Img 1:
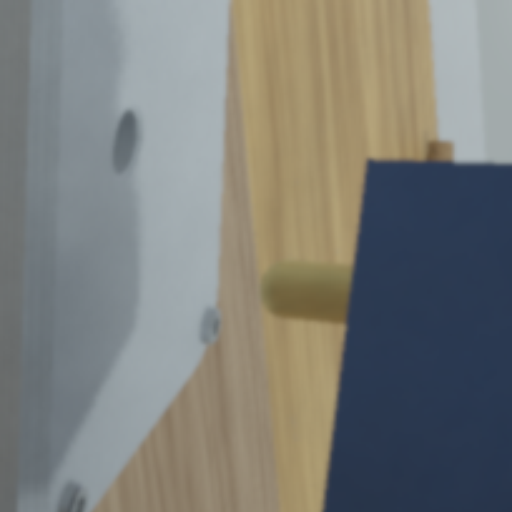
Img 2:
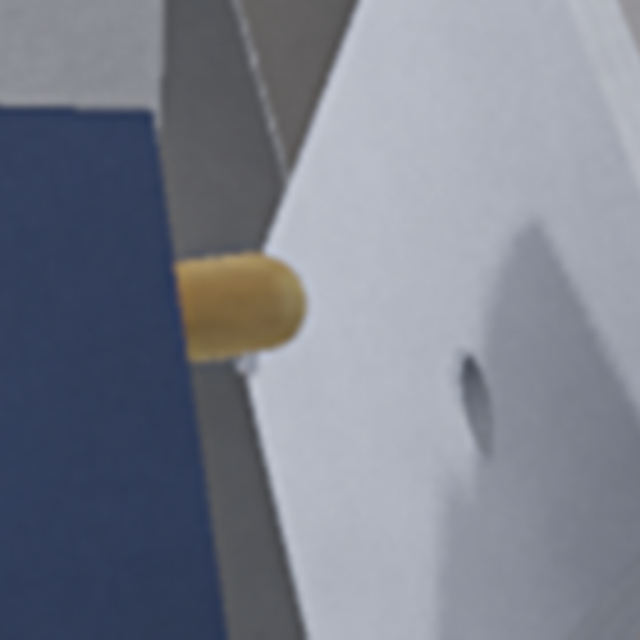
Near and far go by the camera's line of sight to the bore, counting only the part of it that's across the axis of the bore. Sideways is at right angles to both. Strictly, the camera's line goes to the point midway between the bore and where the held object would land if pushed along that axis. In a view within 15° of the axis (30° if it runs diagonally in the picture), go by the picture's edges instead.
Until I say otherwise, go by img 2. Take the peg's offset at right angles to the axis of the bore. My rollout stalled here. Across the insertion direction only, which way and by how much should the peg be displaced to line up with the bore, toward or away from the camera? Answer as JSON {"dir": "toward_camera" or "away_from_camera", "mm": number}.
{"dir": "away_from_camera", "mm": 12.1}

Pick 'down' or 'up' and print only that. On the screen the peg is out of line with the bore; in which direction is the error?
up

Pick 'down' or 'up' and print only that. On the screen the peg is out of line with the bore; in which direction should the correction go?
down

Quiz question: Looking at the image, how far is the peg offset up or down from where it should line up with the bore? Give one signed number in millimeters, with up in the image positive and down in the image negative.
+7.2 mm
